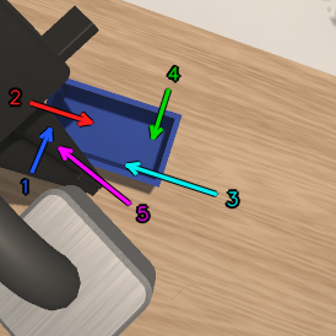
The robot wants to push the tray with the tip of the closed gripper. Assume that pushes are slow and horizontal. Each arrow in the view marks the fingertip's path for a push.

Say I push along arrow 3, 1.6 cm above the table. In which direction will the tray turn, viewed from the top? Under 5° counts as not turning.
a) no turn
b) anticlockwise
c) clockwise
c
